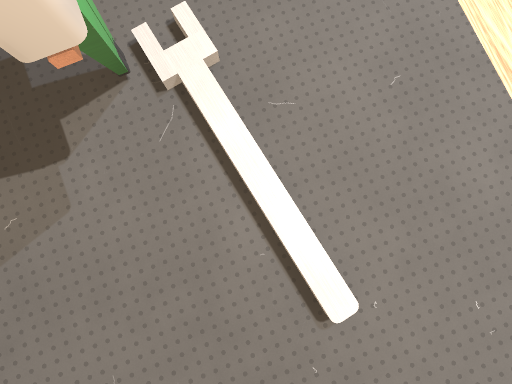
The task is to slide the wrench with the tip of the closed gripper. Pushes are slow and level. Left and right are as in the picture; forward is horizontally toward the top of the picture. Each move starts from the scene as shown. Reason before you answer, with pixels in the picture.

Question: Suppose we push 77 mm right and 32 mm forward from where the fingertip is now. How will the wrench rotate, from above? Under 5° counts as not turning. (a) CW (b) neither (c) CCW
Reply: Center of mass: (237, 143)
Path: (121, 65) to (234, 21)
Looking along the push, its line passes 82 mm left of the center of mass.
Pushing on the left turns it clockwise.
Answer: a

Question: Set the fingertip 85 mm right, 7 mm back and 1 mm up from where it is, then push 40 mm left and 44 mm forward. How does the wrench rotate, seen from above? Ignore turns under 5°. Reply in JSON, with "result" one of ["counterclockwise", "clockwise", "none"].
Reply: Center of mass: (237, 143)
Path: (245, 73) to (188, 14)
Looking along the push, its line passes 36 mm right of the center of mass.
The fingertip meets that side 64° from head-on, so it slides along it, and the force ends up near the center of mass.
Answer: {"result": "none"}

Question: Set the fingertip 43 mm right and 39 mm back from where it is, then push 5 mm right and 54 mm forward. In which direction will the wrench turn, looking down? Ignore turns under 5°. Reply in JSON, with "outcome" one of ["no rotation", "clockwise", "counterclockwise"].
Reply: Center of mass: (237, 143)
Path: (181, 119) to (192, 44)
Looking along the push, its line passes 39 mm left of the center of mass.
Pushing on the left turns it clockwise.
Answer: {"outcome": "clockwise"}

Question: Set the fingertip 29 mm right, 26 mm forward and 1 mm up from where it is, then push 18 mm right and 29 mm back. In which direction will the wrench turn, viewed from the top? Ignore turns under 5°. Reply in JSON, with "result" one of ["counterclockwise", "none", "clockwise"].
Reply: Center of mass: (237, 143)
Path: (165, 29) to (190, 69)
Looking along the push, its line passes 1 mm right of the center of mass.
That leaves almost no lever to turn it.
Answer: {"result": "none"}
